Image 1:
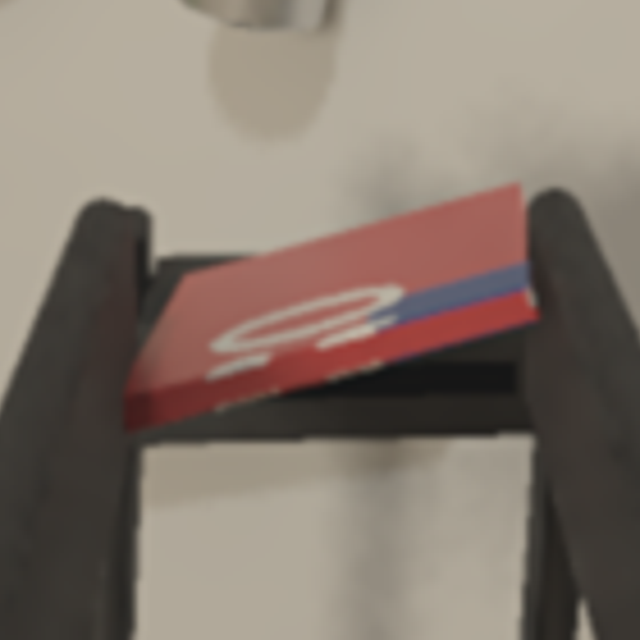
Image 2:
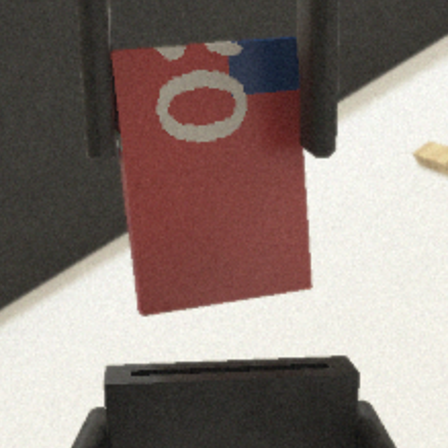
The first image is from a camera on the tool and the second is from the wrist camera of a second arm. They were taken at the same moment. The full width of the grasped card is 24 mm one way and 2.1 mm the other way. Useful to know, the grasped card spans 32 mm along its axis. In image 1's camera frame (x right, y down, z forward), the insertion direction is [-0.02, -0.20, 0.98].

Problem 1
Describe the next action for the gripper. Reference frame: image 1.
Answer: Swing the grasped card's rear end 4 deg right, pivoting on its leading end. Turn it 16 deg clockwise, as seen from its rear end. Shift the grasped card 12 mm down in the image. Then push it straight in.
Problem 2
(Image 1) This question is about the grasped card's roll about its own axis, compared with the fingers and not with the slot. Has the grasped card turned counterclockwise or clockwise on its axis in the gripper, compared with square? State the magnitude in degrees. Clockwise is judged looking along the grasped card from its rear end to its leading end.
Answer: Counterclockwise, 16 deg
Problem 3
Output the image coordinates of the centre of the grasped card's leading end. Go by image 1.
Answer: [355, 242]
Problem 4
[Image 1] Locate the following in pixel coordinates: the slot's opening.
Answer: [348, 381]
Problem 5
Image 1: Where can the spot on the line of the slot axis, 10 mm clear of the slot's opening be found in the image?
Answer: [349, 420]
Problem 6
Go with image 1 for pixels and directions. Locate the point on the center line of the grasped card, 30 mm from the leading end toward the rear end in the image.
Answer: [327, 352]
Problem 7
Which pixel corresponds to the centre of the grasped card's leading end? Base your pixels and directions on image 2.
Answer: [227, 301]
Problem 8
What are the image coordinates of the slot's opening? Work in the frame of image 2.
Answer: [230, 369]
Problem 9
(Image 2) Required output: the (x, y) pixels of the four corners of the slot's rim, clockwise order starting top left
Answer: [131, 370], [326, 362], [329, 368], [130, 376]
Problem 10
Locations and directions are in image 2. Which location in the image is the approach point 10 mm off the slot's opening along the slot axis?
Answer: [228, 289]
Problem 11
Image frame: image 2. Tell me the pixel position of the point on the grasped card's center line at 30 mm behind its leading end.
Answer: [205, 61]
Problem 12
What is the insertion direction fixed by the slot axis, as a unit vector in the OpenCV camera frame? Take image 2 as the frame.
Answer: [0.02, 0.95, 0.32]
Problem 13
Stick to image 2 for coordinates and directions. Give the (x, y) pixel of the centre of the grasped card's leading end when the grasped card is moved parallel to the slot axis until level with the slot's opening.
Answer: [228, 346]
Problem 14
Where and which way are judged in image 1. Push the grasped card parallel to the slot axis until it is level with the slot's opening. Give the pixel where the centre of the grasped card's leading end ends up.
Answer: [354, 224]
